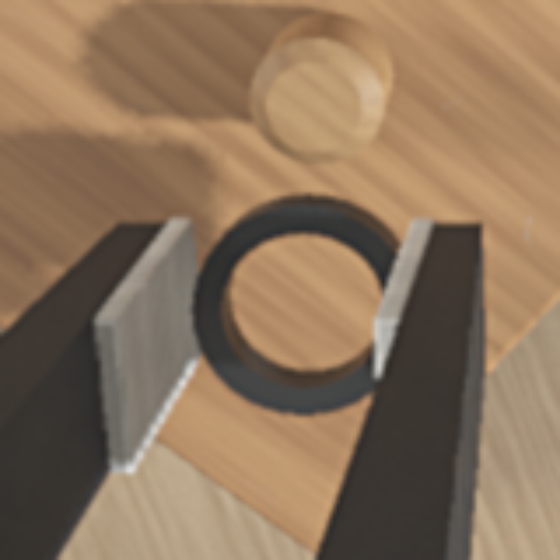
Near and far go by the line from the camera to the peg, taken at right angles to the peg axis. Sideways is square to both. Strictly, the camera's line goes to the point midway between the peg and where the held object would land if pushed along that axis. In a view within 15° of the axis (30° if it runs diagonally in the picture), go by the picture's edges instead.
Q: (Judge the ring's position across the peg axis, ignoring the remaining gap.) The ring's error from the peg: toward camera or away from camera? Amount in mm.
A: Away from camera, 19 mm.

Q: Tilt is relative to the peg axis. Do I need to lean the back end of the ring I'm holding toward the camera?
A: No.

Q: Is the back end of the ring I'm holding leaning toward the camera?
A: Yes.

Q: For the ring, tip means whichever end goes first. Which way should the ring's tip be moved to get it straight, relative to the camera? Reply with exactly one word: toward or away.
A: toward
